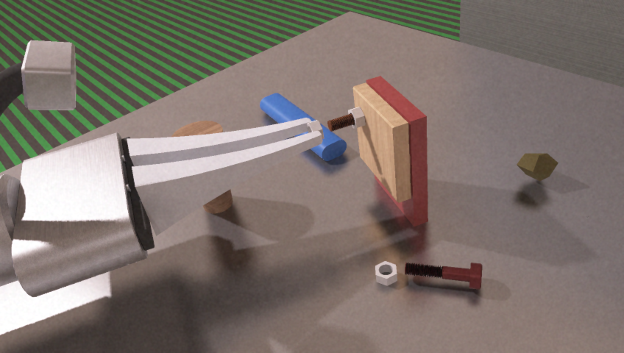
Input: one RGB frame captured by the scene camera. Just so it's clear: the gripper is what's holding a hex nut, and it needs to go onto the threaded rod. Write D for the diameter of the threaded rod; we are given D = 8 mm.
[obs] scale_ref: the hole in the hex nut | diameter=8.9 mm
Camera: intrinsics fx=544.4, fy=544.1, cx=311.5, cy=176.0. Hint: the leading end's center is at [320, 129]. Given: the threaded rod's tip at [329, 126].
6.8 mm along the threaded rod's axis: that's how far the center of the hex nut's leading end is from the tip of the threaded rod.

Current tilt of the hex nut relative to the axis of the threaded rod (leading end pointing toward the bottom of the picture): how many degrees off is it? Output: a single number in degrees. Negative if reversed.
0
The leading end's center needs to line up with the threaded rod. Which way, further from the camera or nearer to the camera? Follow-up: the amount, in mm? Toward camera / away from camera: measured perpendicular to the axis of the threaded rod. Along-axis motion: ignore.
Hard to tell from this view: probably between 6.0 mm nearer and 5.0 mm further. I'd look again from closer, or from another side.
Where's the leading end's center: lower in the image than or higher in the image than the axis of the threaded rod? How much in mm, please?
0.0 mm
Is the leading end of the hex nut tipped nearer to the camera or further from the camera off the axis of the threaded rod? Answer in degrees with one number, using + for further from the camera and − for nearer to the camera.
0
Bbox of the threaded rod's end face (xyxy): [327, 120, 331, 131]
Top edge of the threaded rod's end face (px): [327, 120]
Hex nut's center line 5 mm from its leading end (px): [313, 131]
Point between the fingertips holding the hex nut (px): [315, 129]
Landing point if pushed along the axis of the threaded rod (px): [329, 126]
